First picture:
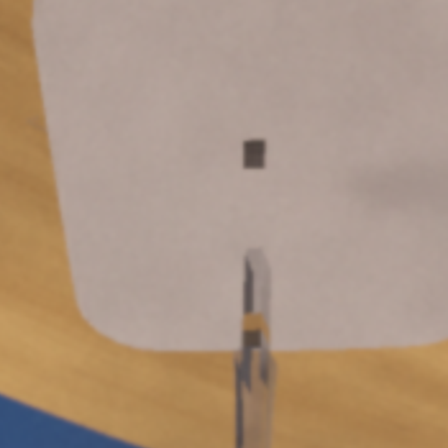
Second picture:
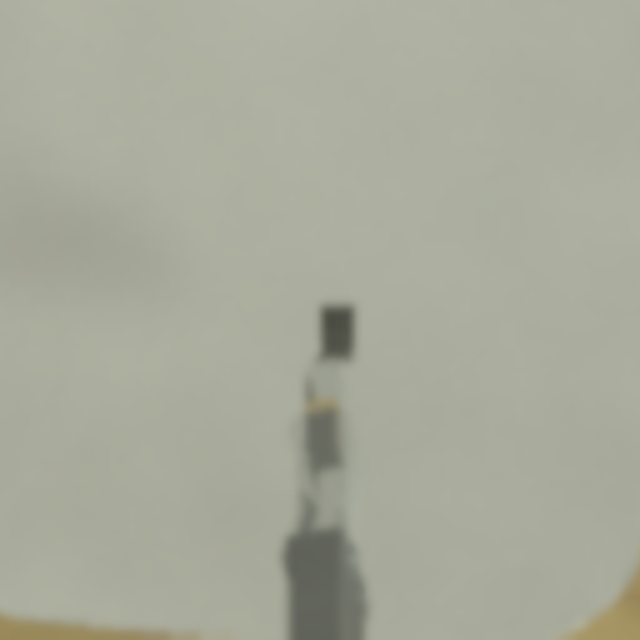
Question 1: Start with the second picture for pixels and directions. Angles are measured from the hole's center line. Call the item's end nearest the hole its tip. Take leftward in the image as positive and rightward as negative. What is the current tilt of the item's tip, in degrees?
2°
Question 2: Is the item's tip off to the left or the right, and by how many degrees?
The left, 2°
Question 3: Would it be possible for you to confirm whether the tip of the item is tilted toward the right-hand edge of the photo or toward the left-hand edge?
It is tilted toward the left-hand edge.
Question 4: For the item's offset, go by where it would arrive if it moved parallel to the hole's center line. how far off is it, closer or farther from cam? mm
closer, 3.1 mm
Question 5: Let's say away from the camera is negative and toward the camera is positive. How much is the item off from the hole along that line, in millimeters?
+3.1 mm
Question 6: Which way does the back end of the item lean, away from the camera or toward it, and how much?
Toward the camera, 9 degrees.
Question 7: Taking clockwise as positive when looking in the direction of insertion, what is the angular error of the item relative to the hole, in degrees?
-14°
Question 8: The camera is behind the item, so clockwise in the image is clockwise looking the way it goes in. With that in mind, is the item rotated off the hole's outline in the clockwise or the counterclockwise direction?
It's rotated off in the counterclockwise direction.
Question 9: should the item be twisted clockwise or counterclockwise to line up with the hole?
clockwise
